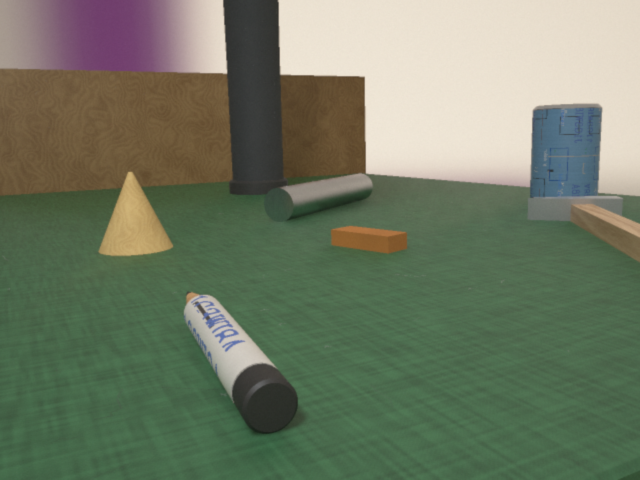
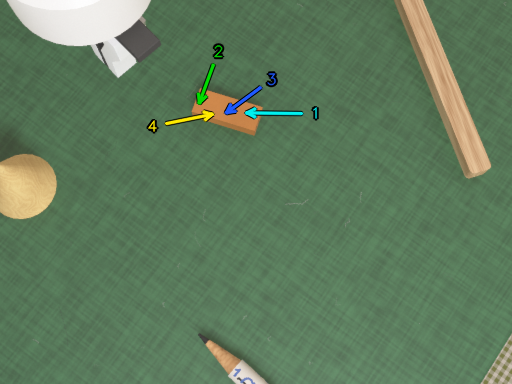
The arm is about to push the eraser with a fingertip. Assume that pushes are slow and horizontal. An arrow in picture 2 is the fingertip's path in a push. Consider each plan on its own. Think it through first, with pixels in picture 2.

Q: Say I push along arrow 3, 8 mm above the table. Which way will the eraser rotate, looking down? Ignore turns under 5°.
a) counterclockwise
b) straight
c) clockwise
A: Center of mass: (227, 111)
Path: (260, 87) to (226, 112)
Looking along the push, its line passes 1 mm left of the center of mass.
The fingertip meets that side 34° from head-on, so it slides along it, and the force ends up left of the center of mass.
That turns it clockwise.
Answer: c

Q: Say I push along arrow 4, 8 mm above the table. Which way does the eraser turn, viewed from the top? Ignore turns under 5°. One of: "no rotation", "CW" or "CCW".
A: Center of mass: (227, 111)
Path: (166, 123) to (212, 114)
The line of the push goes through the center of mass.
The fingertip meets that side 60° from head-on, so it slides along it, and the force ends up left of the center of mass.
That turns it clockwise.
Answer: CW
